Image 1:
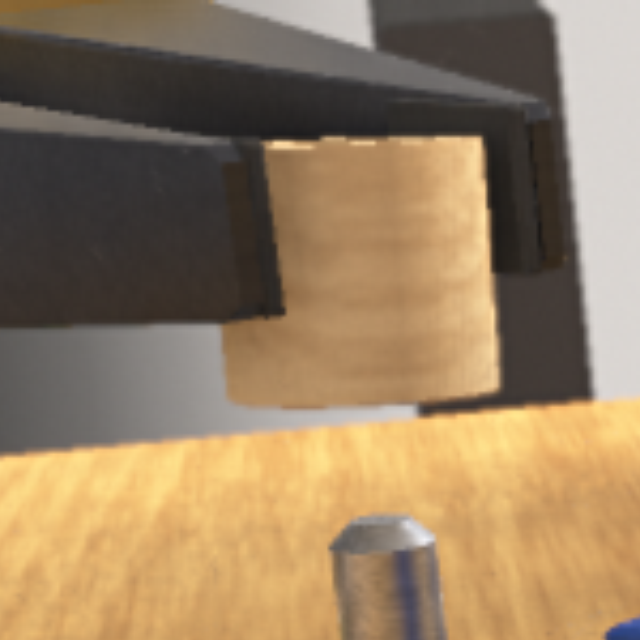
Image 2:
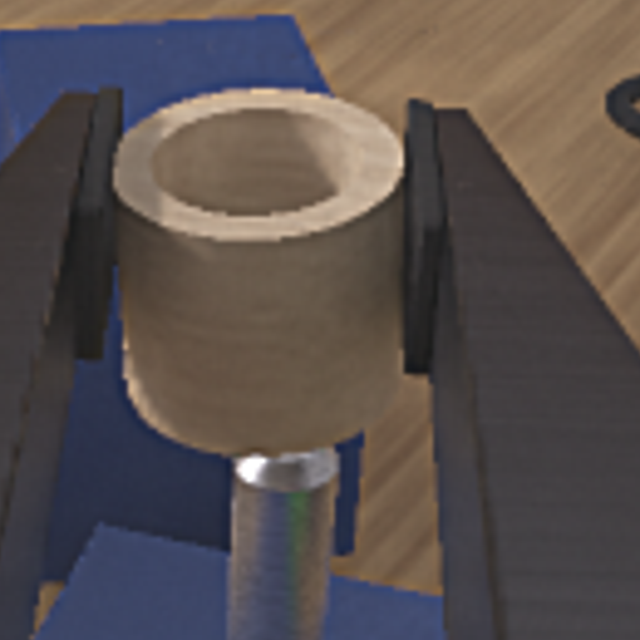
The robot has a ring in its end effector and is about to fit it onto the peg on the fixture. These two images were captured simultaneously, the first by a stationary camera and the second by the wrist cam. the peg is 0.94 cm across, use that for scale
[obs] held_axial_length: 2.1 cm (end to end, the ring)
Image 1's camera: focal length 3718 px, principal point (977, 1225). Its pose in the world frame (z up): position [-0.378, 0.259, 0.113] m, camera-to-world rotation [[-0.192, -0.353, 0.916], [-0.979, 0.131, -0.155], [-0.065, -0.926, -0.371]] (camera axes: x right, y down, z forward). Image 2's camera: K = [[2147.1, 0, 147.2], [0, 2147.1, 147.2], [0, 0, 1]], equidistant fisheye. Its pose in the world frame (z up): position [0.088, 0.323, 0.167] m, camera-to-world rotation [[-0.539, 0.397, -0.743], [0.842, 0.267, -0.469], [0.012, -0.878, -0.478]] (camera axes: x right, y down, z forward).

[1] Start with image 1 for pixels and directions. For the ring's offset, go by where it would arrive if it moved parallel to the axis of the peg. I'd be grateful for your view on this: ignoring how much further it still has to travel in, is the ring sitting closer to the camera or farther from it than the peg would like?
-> farther
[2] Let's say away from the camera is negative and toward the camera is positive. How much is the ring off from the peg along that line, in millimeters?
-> -4.7 mm
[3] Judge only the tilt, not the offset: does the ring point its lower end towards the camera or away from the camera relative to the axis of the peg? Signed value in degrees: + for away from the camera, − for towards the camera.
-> -4
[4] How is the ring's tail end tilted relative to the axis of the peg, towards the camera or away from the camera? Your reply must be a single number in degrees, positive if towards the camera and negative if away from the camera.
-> -4
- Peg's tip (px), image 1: (379, 519)
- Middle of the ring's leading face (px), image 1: (363, 395)
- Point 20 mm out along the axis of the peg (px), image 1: (349, 284)
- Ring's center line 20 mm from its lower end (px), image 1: (345, 156)
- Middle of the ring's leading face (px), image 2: (265, 374)
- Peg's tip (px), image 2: (287, 442)
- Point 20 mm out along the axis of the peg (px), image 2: (298, 251)
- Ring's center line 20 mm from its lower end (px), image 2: (256, 173)
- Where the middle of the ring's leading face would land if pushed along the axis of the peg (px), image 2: (260, 468)
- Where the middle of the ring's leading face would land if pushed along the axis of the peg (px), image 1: (378, 509)
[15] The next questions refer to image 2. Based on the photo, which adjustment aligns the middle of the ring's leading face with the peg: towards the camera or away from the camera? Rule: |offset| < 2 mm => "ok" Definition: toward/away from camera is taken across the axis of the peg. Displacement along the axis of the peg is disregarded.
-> Away
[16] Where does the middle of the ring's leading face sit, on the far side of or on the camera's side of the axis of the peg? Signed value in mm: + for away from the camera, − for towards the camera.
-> -4.1
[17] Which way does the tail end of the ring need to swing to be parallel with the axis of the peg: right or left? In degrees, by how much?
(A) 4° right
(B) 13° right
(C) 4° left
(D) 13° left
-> A
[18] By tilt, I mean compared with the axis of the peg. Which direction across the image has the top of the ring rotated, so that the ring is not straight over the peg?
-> Left
